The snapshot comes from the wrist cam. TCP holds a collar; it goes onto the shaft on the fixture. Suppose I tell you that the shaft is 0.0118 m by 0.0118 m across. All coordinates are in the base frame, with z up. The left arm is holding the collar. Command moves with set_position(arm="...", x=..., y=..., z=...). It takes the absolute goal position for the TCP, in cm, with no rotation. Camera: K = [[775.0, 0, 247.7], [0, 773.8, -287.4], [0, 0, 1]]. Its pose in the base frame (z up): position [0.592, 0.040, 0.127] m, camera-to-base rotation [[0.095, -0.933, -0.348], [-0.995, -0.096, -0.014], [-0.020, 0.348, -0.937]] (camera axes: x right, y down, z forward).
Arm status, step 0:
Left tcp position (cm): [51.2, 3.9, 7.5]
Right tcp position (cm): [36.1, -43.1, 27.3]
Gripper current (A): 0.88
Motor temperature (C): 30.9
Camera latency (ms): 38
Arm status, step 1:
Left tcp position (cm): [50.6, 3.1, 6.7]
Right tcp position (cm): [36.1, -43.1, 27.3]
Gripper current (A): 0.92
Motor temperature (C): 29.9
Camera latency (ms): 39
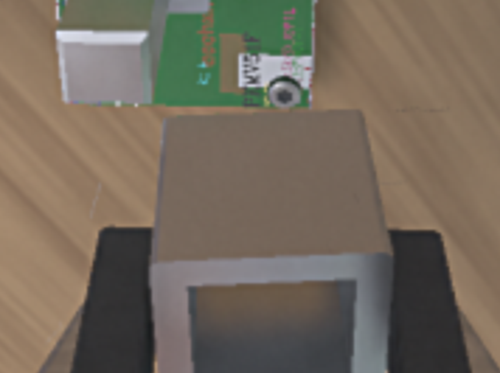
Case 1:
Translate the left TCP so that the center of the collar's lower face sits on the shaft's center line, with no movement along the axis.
set_position(arm="left", x=51.2, y=5.2, z=6.7)
